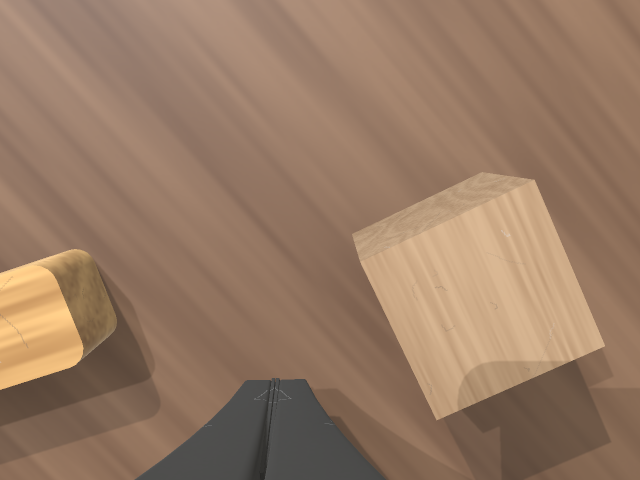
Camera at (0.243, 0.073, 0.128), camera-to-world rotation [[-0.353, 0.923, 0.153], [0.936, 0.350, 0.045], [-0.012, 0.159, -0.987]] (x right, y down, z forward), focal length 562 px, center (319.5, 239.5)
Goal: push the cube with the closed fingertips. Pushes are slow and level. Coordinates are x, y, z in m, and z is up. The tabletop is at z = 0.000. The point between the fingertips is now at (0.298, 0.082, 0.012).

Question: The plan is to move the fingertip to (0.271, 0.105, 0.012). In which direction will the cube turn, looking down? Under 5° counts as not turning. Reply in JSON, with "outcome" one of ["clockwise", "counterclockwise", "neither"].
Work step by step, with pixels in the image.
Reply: The push goes from (277, 400) to (421, 327).
In the image, it goes mostly right.
The center of mass is at (461, 282). Projected to the push's height, it's at (456, 277).
The push's line passes below the center of mass.
Pushing right, below the center of mass, turns it counterclockwise.
Answer: {"outcome": "counterclockwise"}

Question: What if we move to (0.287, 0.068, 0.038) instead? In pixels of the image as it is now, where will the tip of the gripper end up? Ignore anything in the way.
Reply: (209, 383)
